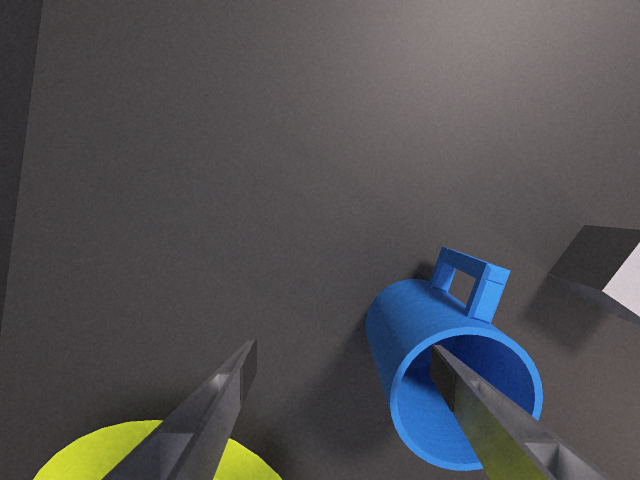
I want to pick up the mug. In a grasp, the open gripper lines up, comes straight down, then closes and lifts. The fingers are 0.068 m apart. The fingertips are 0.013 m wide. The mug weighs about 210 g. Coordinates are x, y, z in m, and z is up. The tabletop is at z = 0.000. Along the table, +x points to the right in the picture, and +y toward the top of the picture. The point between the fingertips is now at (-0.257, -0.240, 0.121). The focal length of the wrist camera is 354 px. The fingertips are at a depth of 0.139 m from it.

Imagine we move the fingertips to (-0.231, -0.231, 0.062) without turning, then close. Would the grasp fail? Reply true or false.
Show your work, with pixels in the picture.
Open fingertips: (324, 296) and (447, 298)
Their height above the table: 0.062 m
Way in: a finger hits the mug at (475, 335).
Answer: true

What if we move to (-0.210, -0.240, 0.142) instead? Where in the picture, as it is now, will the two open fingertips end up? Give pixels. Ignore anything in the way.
(385, 383) and (590, 388)

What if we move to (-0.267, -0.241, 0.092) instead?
(249, 331) and (392, 335)
